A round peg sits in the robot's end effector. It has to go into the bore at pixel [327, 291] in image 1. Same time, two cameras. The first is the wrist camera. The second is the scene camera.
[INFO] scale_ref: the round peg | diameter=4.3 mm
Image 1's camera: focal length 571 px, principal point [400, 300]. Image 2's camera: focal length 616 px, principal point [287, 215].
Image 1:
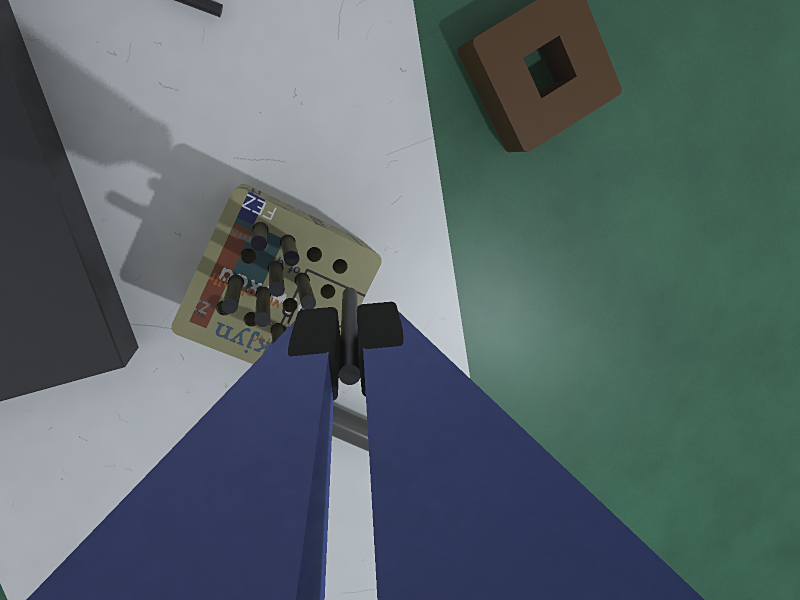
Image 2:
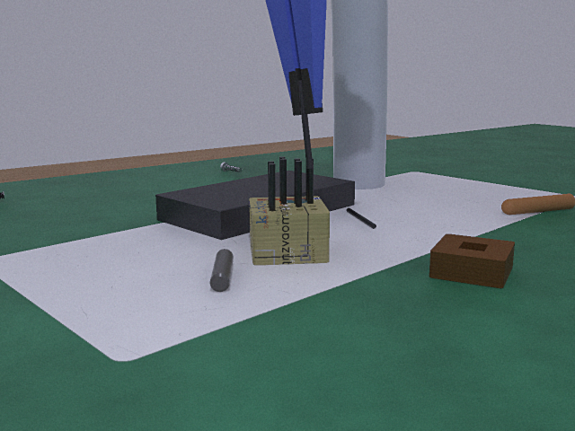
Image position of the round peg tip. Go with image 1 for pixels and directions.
[349, 294]

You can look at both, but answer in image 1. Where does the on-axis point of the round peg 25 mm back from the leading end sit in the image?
[349, 320]

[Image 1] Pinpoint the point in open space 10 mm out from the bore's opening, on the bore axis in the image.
[330, 298]

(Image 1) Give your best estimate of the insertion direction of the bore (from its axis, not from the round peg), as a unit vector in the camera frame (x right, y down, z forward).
[-0.22, -0.23, 0.95]

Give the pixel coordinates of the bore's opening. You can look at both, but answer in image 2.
[300, 209]

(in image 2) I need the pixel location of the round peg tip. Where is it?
[310, 168]

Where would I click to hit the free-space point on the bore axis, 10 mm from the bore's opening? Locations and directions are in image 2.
[300, 195]

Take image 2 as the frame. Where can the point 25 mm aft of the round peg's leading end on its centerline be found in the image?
[306, 131]

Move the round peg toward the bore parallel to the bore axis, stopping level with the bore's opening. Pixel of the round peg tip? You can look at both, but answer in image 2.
[309, 209]

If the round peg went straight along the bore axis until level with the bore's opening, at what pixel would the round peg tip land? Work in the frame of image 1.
[338, 275]

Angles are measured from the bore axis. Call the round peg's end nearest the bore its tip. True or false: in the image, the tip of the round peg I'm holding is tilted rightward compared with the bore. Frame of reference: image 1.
True

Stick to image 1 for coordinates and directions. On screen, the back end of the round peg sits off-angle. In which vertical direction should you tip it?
Up

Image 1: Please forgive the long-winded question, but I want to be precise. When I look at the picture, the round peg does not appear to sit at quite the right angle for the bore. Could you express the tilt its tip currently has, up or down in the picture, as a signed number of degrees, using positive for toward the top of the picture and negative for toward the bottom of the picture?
+2°

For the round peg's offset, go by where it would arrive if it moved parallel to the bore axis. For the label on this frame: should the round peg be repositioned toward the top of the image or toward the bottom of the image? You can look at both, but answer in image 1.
Bottom

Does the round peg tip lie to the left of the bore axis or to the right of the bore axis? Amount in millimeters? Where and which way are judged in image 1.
3.8 mm right

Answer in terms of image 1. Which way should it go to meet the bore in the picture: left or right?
Left

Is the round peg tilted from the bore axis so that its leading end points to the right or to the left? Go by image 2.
right

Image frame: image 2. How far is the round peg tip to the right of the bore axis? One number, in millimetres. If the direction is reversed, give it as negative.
+6.6

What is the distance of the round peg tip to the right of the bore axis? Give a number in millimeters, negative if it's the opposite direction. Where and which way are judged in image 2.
+6.6
